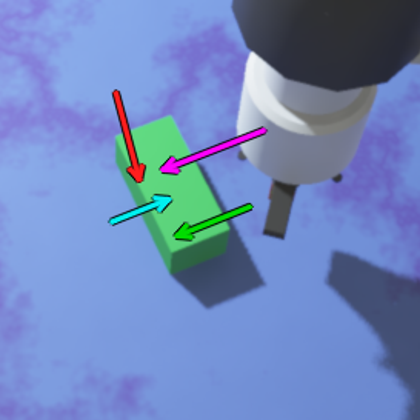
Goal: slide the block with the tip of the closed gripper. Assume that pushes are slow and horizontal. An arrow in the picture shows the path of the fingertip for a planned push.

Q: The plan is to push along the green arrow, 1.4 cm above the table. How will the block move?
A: It slides, and turns clockwise by about 40° (seen from above).
